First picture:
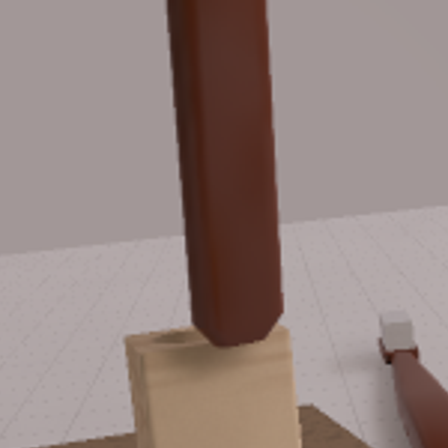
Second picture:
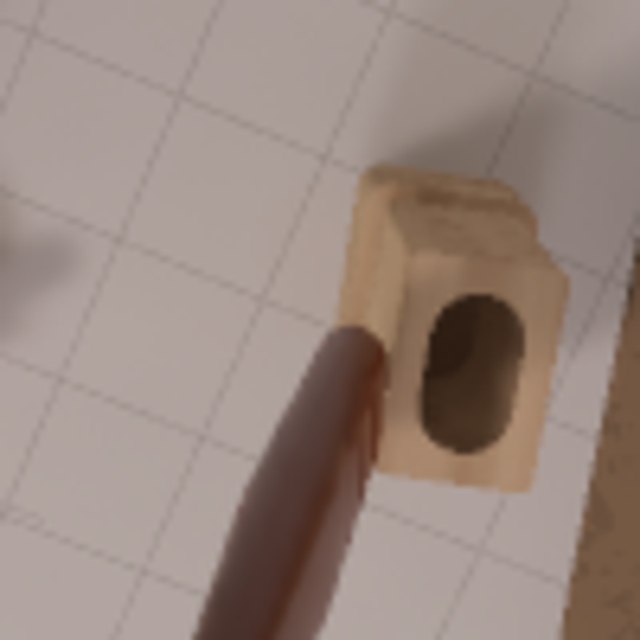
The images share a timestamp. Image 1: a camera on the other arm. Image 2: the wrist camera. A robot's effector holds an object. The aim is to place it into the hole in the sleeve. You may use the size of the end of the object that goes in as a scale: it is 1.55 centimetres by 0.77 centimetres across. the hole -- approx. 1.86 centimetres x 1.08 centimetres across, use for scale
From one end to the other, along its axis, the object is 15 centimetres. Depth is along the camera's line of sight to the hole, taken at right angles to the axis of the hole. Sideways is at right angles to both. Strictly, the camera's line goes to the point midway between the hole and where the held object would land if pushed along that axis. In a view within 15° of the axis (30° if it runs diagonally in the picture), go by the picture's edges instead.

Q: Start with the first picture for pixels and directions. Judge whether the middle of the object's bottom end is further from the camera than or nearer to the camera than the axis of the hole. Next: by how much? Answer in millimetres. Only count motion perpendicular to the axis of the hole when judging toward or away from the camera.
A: Nearer, 12.0 mm
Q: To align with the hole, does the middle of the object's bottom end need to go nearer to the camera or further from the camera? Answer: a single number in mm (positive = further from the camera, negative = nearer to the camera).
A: 12.0
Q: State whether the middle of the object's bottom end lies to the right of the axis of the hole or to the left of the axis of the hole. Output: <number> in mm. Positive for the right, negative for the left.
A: 5.7
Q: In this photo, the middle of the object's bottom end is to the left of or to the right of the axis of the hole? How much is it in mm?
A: Right, 5.7 mm
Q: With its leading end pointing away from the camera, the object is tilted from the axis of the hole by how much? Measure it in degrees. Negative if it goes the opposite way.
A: 8.9
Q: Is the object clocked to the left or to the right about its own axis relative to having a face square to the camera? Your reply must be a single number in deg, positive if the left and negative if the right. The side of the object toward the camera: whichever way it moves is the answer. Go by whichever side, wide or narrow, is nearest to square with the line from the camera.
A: -21.2
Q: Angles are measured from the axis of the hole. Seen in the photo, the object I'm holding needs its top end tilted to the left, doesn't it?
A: Yes
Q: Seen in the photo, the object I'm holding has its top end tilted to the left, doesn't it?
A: No
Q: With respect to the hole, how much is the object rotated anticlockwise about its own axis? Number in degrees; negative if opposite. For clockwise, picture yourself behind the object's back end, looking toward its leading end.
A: 7.5
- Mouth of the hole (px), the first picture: (204, 333)
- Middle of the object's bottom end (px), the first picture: (239, 340)
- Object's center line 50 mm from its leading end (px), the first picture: (218, 26)
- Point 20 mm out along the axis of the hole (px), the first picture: (191, 218)
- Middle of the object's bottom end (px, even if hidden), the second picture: (353, 385)
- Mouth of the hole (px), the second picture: (471, 374)
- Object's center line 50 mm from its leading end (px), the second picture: (302, 512)
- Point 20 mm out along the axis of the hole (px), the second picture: (495, 421)
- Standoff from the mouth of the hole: 0.6 mm
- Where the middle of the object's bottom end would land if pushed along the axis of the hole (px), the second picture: (353, 384)
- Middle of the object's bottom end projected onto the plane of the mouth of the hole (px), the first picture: (239, 343)
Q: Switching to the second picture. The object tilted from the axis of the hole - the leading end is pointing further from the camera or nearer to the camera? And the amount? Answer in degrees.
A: Further, 4.5 degrees
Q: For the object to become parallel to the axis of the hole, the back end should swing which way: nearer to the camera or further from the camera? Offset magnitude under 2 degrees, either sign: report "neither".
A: Further
